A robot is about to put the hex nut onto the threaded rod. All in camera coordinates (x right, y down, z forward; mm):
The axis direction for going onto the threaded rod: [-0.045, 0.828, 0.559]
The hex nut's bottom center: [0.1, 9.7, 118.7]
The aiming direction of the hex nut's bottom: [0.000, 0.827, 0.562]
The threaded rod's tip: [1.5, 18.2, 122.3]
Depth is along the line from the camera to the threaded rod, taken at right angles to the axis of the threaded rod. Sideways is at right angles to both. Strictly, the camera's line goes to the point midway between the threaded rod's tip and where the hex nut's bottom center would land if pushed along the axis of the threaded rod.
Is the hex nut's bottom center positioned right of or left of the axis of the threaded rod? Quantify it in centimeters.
Left, 0.19 cm
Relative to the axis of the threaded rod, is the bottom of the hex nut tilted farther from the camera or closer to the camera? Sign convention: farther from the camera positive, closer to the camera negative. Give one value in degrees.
0
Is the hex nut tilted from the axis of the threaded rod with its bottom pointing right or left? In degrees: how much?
Right, 3°
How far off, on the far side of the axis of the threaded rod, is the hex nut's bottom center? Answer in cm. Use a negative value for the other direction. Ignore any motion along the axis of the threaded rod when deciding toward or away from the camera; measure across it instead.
0.17
